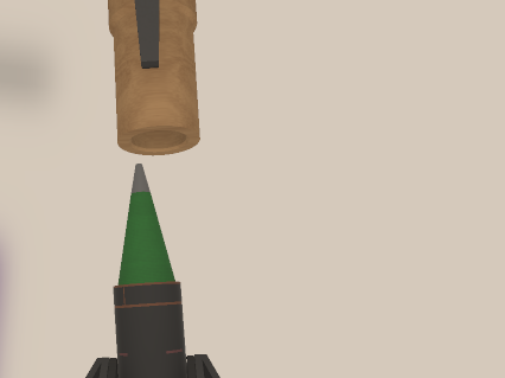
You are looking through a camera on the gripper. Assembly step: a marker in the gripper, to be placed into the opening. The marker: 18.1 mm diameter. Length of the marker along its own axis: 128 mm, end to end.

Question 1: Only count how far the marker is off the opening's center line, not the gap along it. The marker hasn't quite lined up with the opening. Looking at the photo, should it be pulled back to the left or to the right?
It should be pulled back to the right.
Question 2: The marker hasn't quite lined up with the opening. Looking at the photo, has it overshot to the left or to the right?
It has overshot to the left.
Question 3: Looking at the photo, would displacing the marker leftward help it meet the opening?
No
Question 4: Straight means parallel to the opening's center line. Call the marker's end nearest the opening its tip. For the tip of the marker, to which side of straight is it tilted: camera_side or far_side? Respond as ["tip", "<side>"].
["tip", "camera_side"]
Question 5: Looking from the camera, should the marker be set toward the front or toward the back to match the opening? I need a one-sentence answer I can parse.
It should be set toward the back.
